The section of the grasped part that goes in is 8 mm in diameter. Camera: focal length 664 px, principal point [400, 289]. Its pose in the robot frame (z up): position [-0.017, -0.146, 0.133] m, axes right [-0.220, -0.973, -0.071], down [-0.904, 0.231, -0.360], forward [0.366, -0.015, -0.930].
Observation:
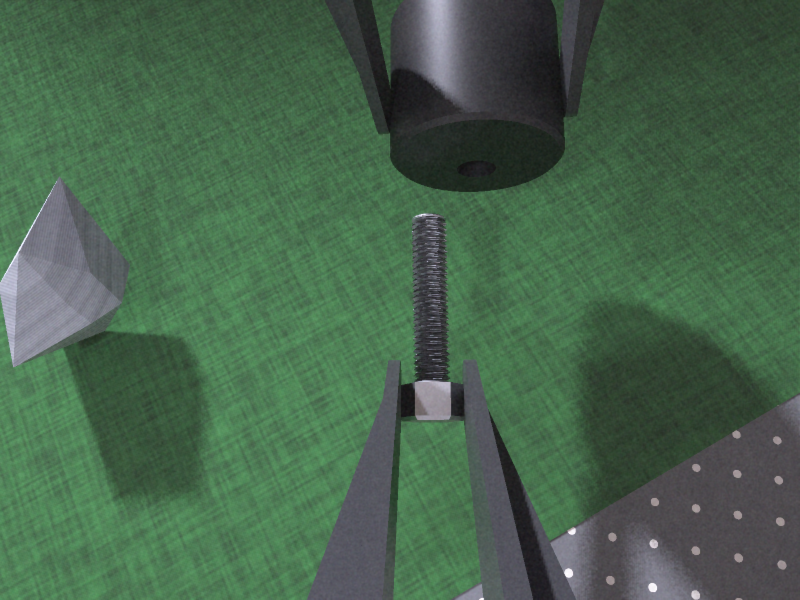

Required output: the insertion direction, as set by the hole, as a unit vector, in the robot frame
[0.97, -0.23, 0.12]
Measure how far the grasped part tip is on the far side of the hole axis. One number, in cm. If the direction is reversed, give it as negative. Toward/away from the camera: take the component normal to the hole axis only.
0.36
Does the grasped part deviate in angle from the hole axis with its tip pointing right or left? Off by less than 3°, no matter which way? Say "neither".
neither
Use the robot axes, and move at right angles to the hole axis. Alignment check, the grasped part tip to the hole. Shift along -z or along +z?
+z
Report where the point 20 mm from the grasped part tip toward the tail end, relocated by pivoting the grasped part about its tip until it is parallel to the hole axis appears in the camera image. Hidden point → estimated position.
[429, 305]
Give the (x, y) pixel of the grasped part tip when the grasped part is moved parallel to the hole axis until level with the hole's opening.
[428, 177]
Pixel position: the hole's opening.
[476, 169]
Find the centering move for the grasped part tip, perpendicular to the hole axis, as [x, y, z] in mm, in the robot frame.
[-2.9, -10.4, 3.7]
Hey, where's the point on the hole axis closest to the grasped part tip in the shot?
[477, 211]
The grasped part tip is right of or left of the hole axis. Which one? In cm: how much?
1.09 cm left
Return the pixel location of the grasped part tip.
[428, 218]
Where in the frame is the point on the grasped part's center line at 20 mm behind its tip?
[430, 305]
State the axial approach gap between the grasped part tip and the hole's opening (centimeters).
1.01
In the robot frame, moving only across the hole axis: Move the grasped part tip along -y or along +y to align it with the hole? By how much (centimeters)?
1.04 cm -y
